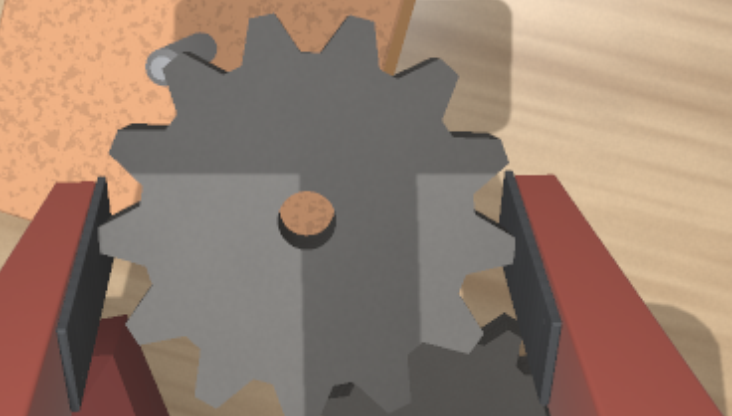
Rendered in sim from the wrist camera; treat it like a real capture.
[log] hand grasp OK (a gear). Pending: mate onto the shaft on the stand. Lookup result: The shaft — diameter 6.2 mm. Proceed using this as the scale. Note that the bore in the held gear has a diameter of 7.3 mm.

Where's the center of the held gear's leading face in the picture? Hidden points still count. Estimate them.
(306, 208)

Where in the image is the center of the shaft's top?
(162, 68)

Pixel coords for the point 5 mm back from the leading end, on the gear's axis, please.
(306, 214)

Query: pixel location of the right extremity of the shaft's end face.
(173, 68)

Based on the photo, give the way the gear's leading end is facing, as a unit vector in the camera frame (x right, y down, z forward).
[0.01, -0.01, 1.00]

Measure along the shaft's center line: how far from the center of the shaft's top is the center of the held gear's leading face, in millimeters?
27.5 mm

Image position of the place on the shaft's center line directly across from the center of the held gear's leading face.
(110, 94)

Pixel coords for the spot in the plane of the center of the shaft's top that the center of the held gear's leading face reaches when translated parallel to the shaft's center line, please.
(325, 162)

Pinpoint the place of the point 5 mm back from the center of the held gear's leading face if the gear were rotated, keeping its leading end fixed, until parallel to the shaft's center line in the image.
(302, 218)

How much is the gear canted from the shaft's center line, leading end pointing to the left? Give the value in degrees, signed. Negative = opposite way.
6

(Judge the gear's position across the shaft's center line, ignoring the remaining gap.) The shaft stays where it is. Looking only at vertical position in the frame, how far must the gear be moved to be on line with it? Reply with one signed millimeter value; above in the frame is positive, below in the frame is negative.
+14.8 mm

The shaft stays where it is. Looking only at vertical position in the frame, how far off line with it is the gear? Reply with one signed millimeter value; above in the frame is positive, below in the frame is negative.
-14.8 mm

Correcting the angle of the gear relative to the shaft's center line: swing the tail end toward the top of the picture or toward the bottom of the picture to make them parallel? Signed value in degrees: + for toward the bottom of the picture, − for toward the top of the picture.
6
